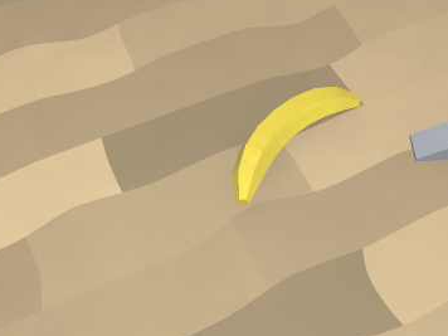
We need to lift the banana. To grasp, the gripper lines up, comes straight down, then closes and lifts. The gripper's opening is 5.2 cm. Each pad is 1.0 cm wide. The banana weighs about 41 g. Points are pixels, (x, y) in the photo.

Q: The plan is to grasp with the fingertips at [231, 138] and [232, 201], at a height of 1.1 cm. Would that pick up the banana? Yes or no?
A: No
